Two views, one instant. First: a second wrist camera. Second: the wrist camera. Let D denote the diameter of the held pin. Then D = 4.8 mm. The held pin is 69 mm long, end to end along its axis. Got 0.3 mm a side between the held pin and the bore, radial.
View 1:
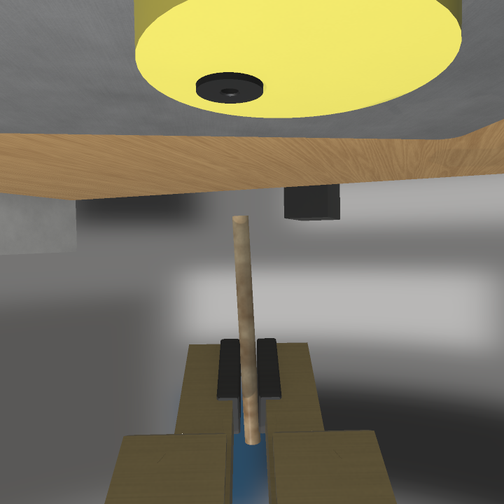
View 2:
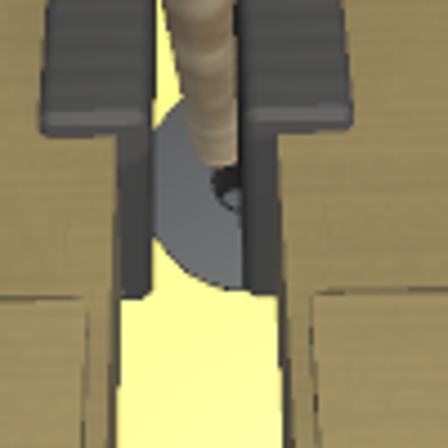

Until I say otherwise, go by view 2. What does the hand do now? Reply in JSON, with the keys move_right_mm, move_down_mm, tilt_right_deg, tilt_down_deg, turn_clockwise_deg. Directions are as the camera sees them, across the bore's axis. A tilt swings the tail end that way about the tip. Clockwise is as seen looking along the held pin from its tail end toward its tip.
{"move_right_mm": 2.6, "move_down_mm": -2.9, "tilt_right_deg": 2, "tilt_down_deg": 1, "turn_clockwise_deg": 0}
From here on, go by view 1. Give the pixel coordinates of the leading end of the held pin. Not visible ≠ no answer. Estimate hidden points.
(240,215)
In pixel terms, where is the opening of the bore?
(229,92)
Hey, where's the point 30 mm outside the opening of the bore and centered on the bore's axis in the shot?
(231,193)
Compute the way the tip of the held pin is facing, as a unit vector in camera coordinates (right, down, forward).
[-0.05, -1.00, -0.06]
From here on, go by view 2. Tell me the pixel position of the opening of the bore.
(243,179)
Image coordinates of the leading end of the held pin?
(219,136)
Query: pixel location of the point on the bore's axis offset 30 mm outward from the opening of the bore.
(249,117)
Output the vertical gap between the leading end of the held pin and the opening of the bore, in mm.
37.0
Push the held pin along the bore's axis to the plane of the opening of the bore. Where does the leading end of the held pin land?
(216,210)
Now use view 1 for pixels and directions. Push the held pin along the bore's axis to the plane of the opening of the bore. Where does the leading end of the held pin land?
(238,88)
